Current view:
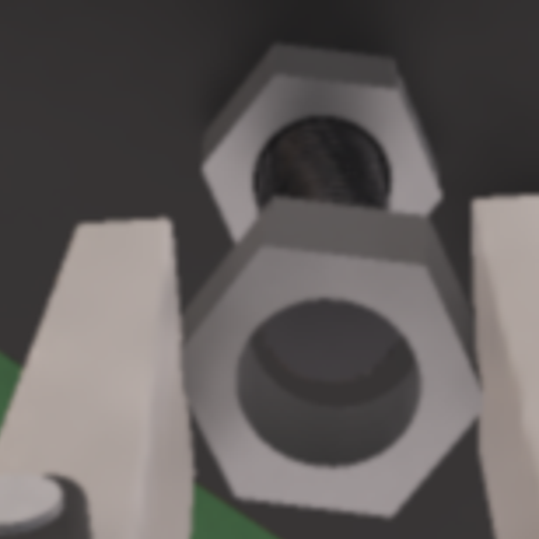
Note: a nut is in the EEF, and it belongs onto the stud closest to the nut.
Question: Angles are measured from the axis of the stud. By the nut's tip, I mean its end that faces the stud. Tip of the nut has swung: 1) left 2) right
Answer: 2
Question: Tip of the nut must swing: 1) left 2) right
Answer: 1
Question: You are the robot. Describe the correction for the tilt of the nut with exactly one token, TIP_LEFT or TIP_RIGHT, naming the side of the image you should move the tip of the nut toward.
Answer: TIP_LEFT
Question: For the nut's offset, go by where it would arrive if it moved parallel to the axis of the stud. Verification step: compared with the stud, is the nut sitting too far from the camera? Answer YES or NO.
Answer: NO
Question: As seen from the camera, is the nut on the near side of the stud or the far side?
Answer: near
